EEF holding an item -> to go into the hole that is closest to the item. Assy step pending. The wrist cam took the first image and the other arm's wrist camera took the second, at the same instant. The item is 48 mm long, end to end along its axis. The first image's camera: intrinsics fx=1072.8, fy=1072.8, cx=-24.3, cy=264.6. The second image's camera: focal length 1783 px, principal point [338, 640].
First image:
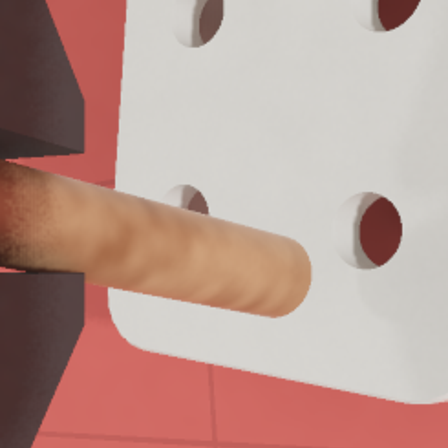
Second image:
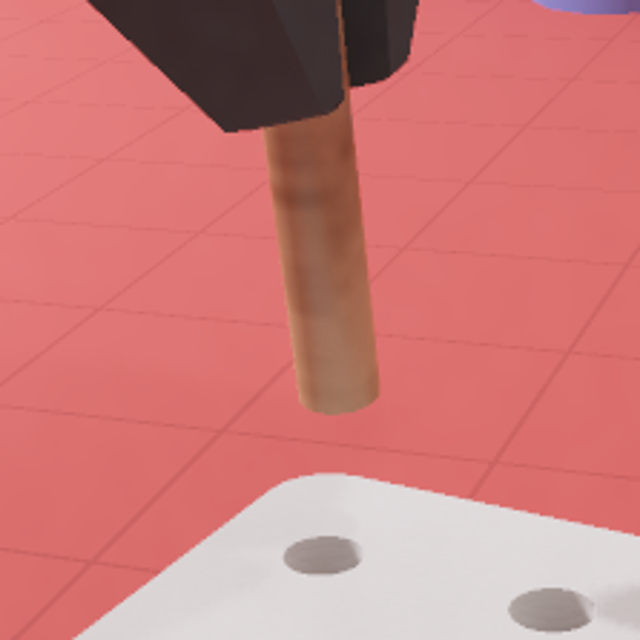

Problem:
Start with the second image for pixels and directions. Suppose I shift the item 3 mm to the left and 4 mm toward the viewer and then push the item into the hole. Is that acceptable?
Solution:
Not yet. Swing the item's rear end 4° to the right and 7° away from the viewer, pivoting on its leading end. Then make that move, and push it straight in.
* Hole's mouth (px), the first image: [365, 230]
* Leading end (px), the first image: [275, 276]
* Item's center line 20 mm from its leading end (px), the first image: [142, 246]
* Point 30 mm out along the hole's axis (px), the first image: [189, 224]
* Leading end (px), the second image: [339, 392]
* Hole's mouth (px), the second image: [323, 555]
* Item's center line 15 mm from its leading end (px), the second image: [323, 257]
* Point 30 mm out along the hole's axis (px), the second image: [307, 276]
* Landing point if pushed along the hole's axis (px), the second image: [347, 535]
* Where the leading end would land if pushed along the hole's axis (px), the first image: [363, 275]
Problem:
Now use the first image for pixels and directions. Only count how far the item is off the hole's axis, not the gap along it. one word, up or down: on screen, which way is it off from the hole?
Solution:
down
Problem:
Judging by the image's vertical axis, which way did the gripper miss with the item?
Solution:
Down
